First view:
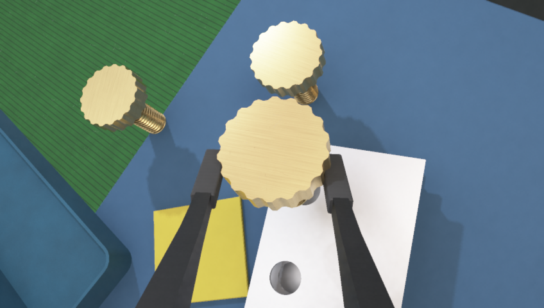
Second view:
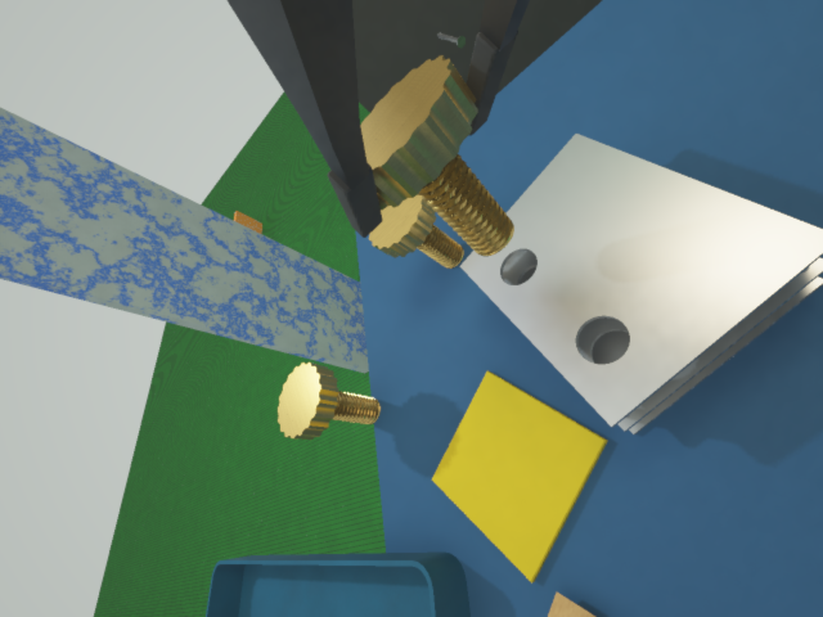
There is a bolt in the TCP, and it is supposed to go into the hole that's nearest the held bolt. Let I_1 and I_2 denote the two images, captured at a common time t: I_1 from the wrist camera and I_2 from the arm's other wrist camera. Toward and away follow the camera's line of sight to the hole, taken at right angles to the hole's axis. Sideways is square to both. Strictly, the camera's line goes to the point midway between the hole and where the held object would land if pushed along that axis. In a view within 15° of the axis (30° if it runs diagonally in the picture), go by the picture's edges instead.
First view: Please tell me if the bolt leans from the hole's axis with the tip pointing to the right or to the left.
Left

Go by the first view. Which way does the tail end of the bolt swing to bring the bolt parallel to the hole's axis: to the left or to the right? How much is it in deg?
6° left

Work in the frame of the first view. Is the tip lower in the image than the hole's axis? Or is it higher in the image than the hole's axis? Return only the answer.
Lower

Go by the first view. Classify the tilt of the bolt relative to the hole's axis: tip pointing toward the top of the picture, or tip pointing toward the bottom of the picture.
Down
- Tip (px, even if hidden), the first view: (292, 191)
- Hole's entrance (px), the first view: (304, 189)
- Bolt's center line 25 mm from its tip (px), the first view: (286, 176)
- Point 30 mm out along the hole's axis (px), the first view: (293, 180)
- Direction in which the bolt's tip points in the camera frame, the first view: [0.18, 0.37, 0.91]
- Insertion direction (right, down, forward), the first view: [0.29, 0.26, 0.92]
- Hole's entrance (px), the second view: (518, 266)
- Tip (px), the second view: (494, 237)
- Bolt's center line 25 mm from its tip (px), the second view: (460, 200)
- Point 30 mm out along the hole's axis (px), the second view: (487, 240)
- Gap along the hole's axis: 35 mm
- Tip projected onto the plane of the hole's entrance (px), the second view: (530, 270)
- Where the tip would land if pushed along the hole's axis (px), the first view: (306, 201)

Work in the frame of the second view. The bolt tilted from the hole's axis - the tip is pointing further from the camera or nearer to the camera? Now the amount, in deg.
8° nearer

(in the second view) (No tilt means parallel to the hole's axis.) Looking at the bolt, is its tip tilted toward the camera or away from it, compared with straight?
toward
